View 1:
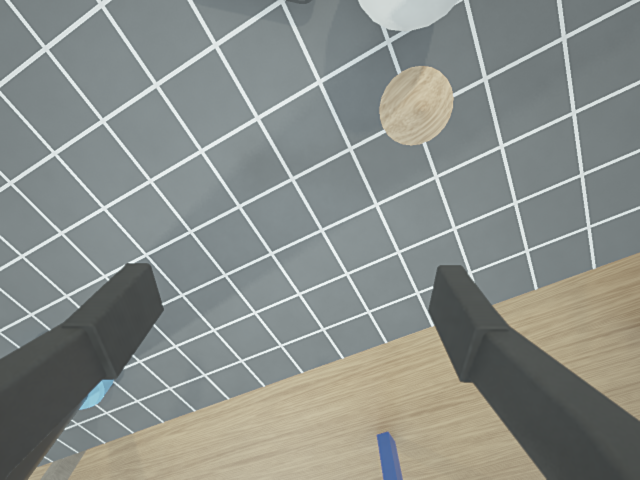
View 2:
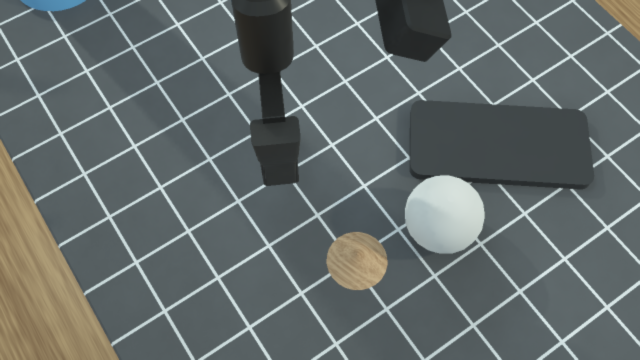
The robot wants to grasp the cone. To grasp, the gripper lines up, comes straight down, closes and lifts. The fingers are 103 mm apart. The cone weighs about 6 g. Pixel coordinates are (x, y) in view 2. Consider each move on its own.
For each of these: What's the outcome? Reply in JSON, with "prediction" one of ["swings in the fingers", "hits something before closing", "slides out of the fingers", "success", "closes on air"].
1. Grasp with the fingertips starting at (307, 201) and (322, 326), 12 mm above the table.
{"prediction": "closes on air"}
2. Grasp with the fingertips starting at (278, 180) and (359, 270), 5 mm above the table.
{"prediction": "hits something before closing"}
